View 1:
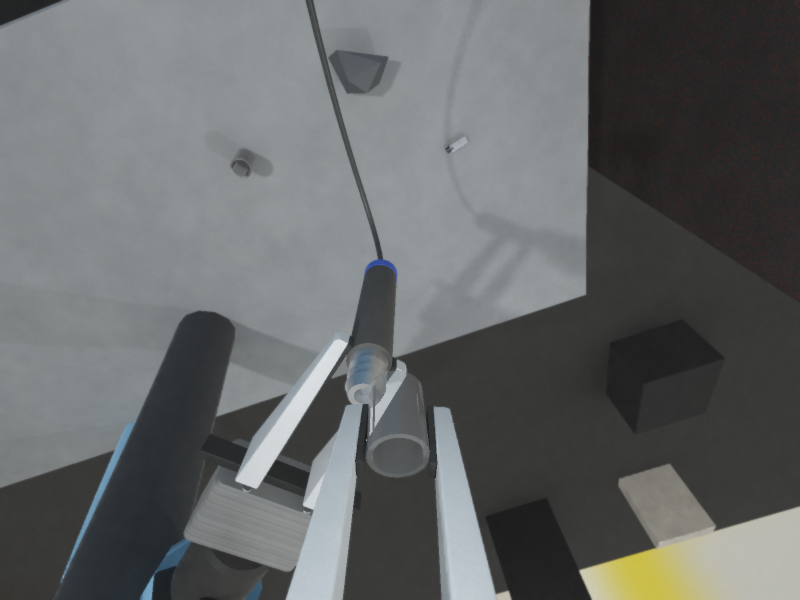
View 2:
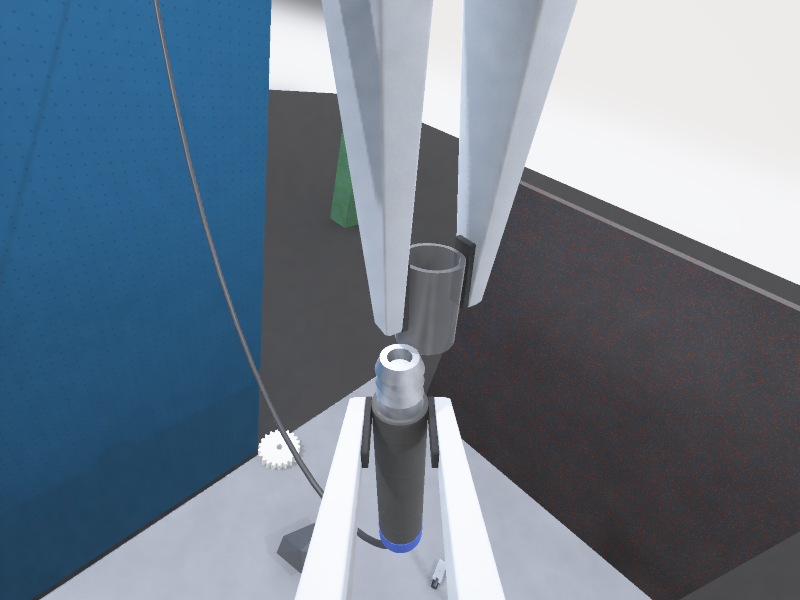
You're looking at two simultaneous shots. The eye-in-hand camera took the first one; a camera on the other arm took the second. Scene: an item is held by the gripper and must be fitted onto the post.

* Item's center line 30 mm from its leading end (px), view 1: [398, 453]
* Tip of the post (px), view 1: [364, 396]
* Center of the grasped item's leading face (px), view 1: [395, 390]
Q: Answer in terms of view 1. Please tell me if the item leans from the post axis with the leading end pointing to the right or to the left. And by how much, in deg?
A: Left, 3°
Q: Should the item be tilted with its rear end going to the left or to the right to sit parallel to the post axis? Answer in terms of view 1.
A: Left
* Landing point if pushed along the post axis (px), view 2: [424, 337]
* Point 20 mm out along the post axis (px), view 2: [399, 307]
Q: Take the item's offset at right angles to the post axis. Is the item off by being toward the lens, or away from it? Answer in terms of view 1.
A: Toward the lens, 4.9 mm.
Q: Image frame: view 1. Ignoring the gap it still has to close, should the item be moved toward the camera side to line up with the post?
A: No
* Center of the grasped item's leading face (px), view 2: [424, 336]
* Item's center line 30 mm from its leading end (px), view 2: [431, 259]
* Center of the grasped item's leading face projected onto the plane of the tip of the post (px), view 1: [395, 389]
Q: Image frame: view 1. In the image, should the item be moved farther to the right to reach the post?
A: No
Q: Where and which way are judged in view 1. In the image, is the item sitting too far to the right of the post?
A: Yes
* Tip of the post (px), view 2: [399, 356]
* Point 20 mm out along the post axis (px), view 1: [359, 435]
